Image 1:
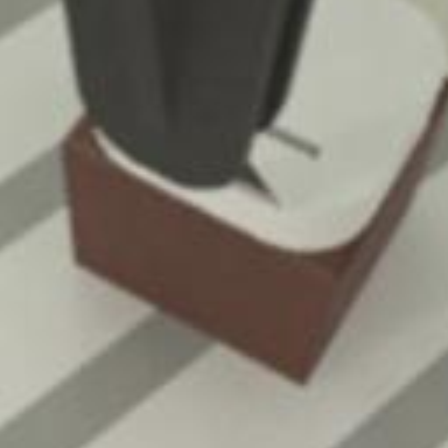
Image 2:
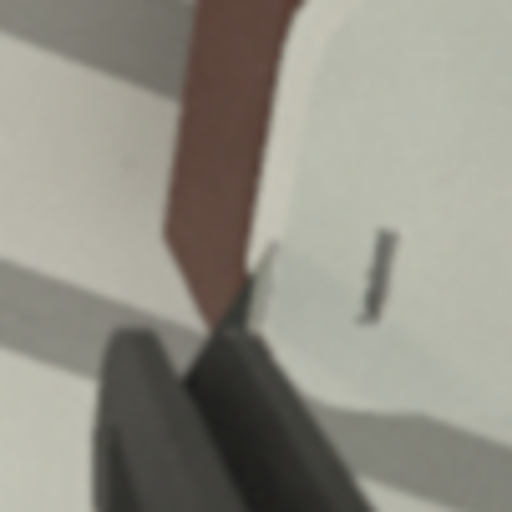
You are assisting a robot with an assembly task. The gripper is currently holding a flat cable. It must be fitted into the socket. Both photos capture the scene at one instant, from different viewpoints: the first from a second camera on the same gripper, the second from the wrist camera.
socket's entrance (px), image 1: (286,136)
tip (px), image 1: (252,194)
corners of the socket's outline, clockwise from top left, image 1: (258,115), (322,147), (315,157), (251,125)
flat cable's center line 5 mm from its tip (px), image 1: (245,186)
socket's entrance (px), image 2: (380,279)
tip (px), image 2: (268,282)
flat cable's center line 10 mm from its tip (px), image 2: (246,317)
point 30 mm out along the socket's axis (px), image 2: (494,431)
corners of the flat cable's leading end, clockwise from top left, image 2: (272,239), (279,240), (264,324), (257,322)
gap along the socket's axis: 0.000 m
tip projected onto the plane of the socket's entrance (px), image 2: (267,280)
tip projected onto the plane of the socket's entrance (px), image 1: (252,196)
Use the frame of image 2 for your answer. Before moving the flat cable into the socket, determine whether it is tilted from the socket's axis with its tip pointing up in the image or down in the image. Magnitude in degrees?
down, 3.1°
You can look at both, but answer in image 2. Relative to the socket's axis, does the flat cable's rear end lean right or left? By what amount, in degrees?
left, 24.3°
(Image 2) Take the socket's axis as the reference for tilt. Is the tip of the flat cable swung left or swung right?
It's swung right.
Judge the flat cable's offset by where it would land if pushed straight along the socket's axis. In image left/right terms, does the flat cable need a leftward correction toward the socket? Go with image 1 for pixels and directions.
No
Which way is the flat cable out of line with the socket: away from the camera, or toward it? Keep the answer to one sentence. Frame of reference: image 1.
It is out of line toward the camera.
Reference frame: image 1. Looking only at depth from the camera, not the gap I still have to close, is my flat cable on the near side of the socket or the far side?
It's on the near side.
